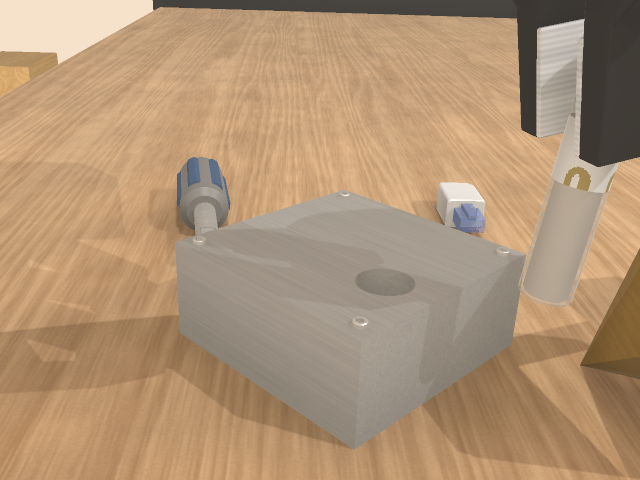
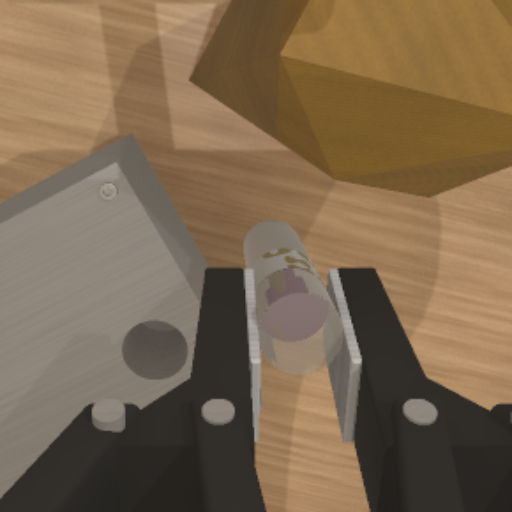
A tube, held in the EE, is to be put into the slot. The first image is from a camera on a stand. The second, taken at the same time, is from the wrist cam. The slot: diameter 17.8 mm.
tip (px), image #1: (543, 295)
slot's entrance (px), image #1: (385, 281)
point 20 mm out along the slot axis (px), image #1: (390, 218)
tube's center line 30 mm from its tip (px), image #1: (578, 188)
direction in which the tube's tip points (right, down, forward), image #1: [-0.17, 0.92, 0.36]
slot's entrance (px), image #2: (154, 350)
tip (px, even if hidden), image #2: (271, 247)
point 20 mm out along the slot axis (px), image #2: (148, 391)
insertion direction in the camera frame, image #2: [0.01, -0.27, 0.96]
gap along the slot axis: 7.1 mm
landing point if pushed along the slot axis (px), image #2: (269, 237)
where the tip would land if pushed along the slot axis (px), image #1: (539, 319)
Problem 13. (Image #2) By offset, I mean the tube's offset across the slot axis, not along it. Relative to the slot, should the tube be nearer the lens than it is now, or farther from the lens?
Farther
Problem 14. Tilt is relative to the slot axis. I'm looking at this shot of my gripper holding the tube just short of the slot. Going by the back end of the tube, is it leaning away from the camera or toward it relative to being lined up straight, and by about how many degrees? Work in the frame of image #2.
Toward the camera, 7.9°
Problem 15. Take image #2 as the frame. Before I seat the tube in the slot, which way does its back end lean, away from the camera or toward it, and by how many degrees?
Toward the camera, by 7.9 degrees.
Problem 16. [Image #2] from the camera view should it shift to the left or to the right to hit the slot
to the left
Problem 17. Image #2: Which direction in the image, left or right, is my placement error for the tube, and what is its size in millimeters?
Right, 29.3 mm
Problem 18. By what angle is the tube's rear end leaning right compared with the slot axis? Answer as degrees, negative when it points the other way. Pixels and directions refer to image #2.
0.3
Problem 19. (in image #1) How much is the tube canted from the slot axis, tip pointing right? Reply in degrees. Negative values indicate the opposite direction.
-7.1
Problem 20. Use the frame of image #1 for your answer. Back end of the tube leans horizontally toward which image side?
Right
